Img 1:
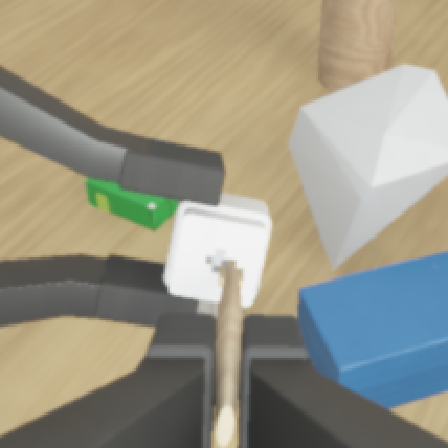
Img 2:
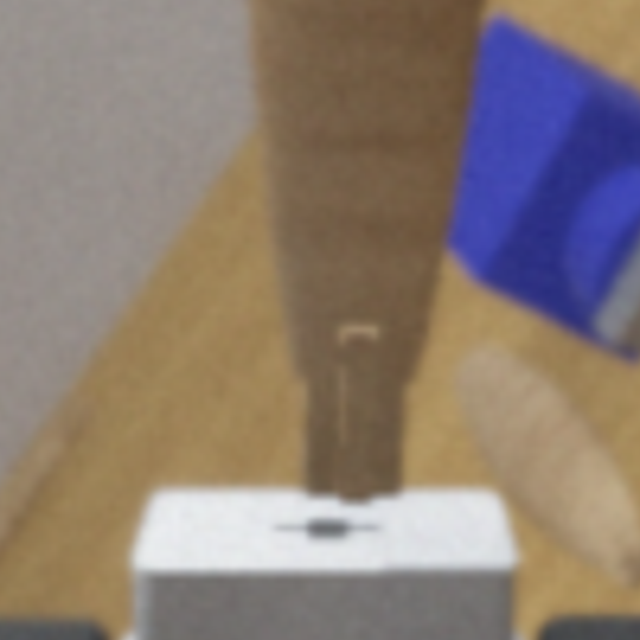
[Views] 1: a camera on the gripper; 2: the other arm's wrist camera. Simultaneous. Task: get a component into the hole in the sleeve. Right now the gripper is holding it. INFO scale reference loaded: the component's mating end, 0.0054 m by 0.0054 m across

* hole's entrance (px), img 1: (218, 261)
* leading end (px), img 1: (231, 270)
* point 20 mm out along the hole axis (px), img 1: (218, 288)
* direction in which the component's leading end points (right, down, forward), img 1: [-0.14, -0.25, 0.96]
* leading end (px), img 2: (351, 494)
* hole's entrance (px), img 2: (327, 528)
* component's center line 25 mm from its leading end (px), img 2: (366, 41)
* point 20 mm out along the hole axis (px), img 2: (331, 159)
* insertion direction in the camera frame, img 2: [-0.03, 0.99, 0.13]
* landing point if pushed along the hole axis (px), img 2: (351, 516)
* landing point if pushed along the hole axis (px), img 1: (230, 269)
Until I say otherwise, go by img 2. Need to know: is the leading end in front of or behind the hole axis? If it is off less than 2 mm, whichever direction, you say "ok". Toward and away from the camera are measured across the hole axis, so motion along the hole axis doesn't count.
behind
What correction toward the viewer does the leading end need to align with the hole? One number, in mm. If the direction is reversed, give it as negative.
3
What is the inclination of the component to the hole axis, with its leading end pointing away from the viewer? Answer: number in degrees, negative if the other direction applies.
1.3
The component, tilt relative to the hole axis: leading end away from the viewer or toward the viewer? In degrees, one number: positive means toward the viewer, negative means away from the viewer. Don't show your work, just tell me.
-1.3
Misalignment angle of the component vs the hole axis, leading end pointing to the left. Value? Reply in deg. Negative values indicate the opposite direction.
1.1
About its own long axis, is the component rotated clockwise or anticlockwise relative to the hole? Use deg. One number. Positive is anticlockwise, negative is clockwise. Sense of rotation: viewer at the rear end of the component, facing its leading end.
4.8
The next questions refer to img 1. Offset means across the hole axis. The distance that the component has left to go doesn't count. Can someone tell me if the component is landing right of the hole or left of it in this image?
It's landing right of it.
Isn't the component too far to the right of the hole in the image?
Yes
